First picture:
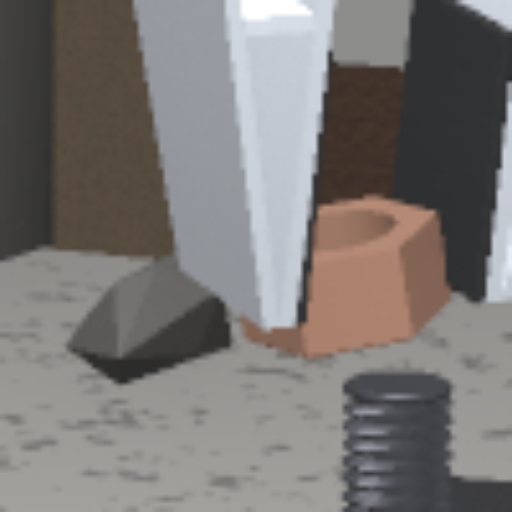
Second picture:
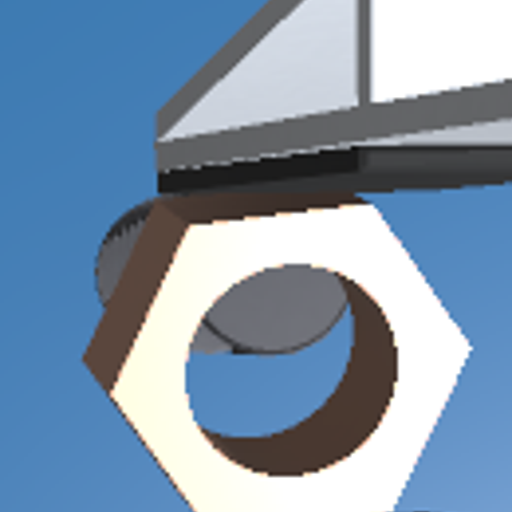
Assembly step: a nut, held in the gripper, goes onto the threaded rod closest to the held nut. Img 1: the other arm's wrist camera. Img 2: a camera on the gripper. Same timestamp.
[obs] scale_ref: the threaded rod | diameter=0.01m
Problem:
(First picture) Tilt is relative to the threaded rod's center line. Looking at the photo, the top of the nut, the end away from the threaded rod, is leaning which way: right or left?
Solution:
left
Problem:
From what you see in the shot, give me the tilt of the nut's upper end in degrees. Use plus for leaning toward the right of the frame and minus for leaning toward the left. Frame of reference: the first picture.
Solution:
-10°
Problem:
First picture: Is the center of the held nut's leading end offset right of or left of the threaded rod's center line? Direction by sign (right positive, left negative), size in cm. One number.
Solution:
-0.44
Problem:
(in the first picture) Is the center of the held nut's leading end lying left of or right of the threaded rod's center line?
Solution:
left
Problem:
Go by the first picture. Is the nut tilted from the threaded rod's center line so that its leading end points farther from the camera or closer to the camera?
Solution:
farther
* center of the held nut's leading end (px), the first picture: x=348, y=322
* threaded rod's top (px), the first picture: x=398, y=382
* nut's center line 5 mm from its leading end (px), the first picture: x=340, y=269
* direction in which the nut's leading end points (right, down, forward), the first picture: [0.13, 0.93, 0.35]
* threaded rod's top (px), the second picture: x=271, y=267
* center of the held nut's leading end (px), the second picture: x=251, y=336
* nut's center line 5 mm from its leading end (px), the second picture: x=274, y=356
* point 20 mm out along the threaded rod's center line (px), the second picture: x=374, y=261
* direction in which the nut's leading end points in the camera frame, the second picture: [-0.10, -0.23, 0.97]
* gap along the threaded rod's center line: 0.53 cm
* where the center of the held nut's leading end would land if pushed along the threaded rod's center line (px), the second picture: x=228, y=336
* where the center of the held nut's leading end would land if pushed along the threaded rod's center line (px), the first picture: x=347, y=381
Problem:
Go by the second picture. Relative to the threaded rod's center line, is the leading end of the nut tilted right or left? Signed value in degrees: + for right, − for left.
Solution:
0
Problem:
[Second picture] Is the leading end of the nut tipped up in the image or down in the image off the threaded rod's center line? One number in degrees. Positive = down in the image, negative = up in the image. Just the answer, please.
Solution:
-11
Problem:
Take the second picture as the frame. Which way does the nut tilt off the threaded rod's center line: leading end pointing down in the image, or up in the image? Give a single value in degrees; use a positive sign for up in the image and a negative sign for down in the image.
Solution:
11
